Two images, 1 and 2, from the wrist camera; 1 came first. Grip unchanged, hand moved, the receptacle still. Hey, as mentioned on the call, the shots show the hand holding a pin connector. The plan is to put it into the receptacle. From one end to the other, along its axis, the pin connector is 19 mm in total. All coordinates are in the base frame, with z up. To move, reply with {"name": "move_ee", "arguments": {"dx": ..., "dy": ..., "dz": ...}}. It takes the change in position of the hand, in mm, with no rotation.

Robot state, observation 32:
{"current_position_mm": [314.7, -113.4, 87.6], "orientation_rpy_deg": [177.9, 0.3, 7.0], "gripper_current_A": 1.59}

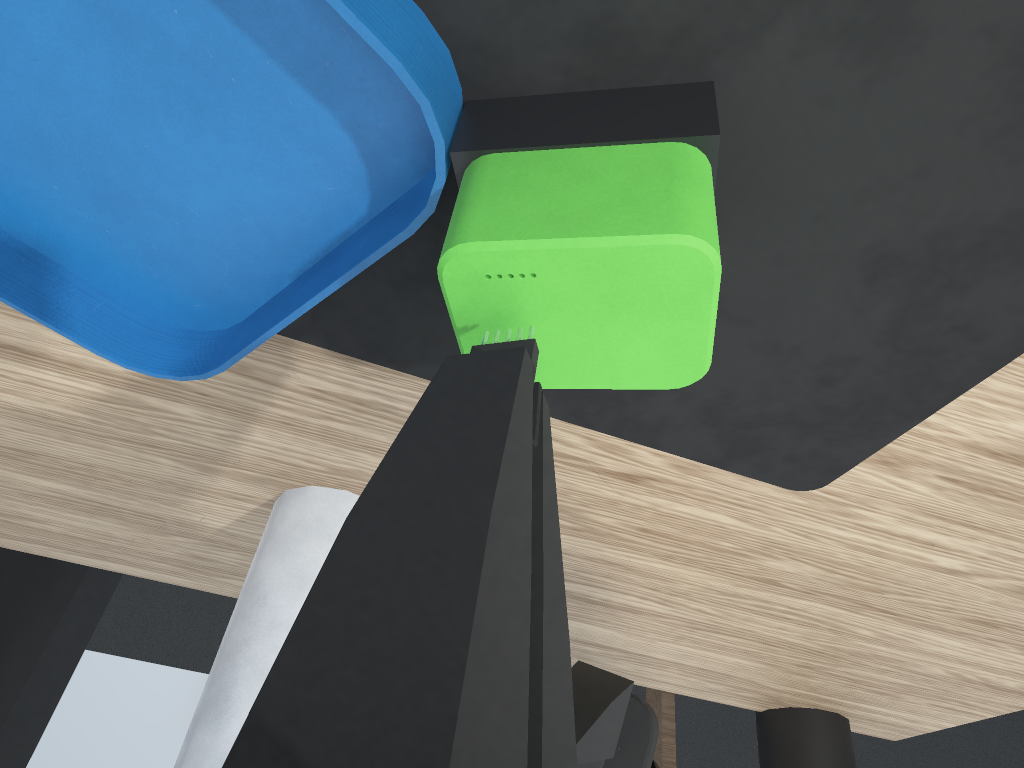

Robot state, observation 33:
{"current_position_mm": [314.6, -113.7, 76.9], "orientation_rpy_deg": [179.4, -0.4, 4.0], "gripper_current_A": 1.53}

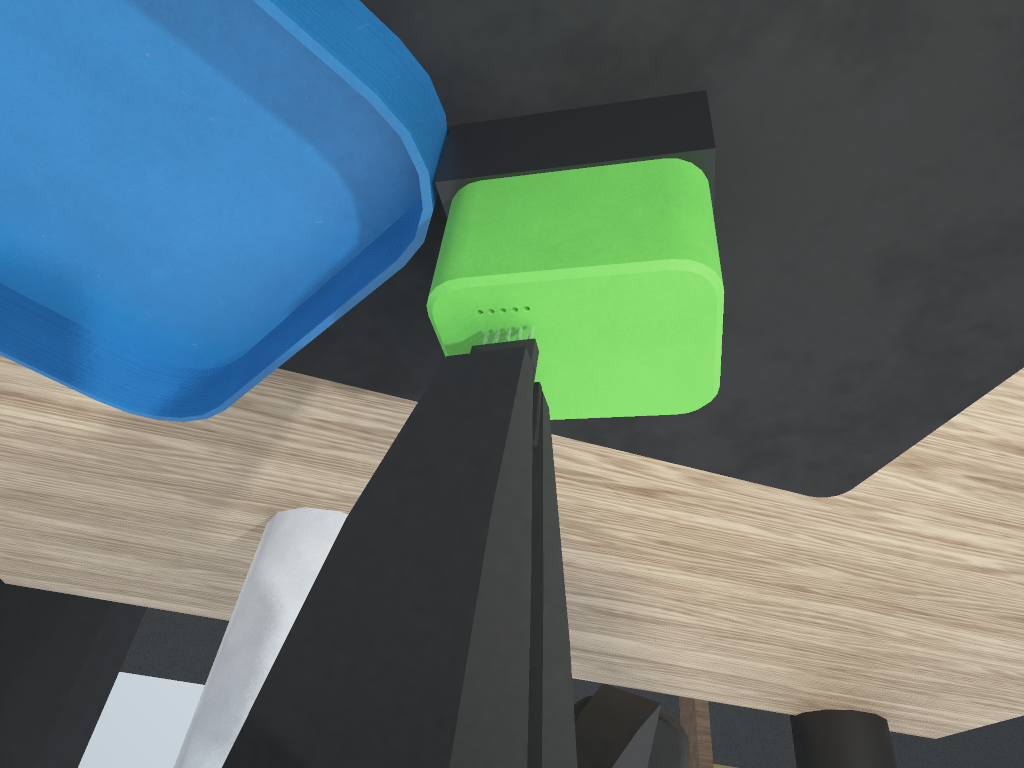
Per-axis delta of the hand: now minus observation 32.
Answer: [-0.1, -0.3, -10.7]

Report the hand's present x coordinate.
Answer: 314.6 mm
